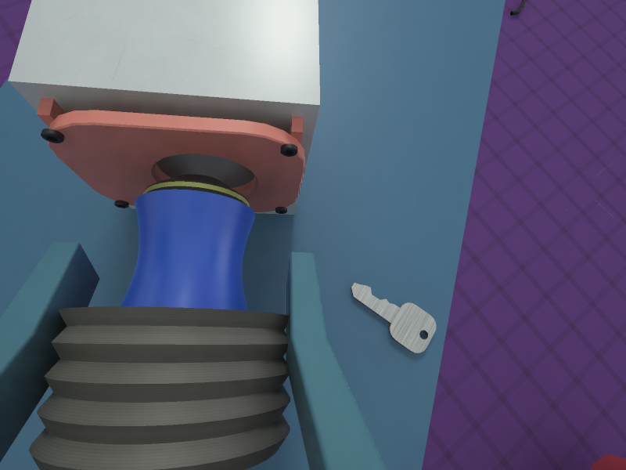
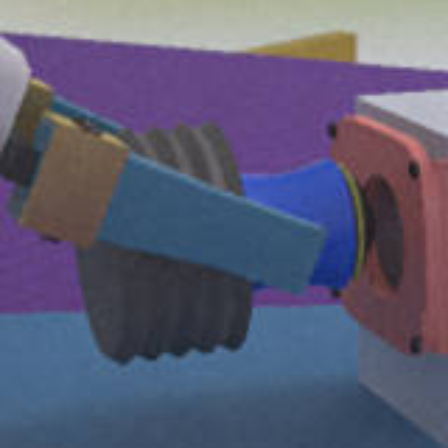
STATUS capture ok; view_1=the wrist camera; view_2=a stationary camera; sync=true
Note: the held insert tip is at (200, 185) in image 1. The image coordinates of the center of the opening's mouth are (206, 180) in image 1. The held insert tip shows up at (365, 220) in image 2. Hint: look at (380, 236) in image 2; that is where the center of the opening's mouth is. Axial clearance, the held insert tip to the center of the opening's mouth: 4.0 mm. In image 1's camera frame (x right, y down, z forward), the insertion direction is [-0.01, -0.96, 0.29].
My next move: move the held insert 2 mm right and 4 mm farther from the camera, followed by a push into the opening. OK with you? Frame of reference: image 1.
Yes. It's already straight, so go ahead.
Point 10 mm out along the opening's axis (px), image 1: (204, 209)
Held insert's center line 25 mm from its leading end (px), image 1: (191, 266)
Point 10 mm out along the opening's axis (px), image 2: (344, 240)
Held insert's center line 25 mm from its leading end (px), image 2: (271, 230)
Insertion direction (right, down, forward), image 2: [0.92, -0.10, 0.38]
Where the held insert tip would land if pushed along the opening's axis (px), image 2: (379, 219)
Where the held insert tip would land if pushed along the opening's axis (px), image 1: (201, 173)
